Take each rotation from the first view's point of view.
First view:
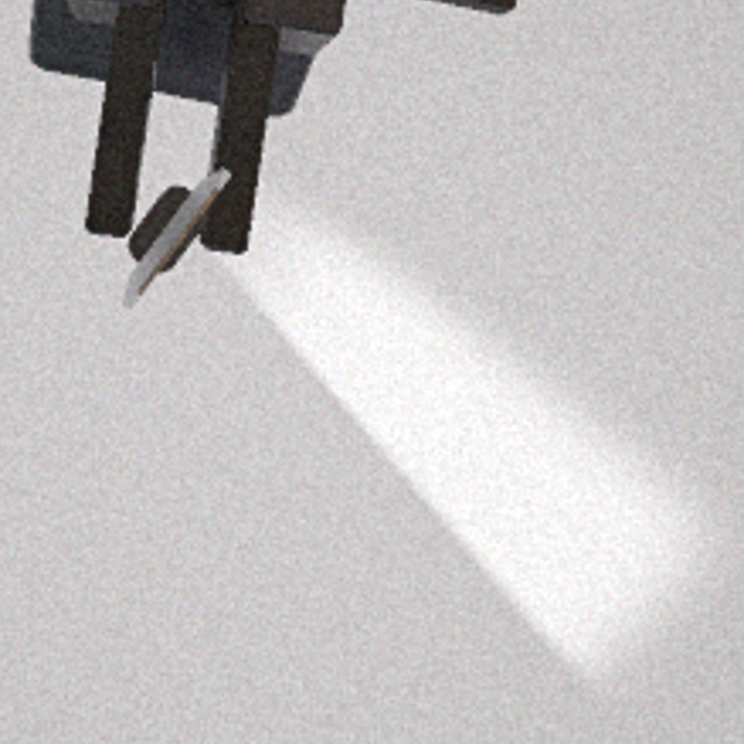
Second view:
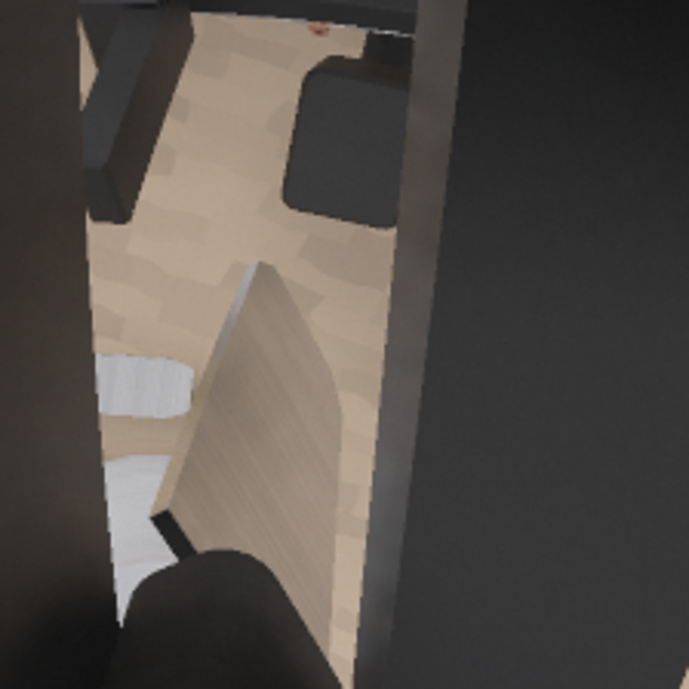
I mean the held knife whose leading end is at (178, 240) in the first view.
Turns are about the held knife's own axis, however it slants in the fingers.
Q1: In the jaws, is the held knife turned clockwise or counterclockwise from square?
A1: clockwise
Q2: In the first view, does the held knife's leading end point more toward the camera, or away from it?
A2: toward
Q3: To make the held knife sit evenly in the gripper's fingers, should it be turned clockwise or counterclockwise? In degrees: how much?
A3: counterclockwise, 29°
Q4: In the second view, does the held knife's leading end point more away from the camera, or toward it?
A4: away
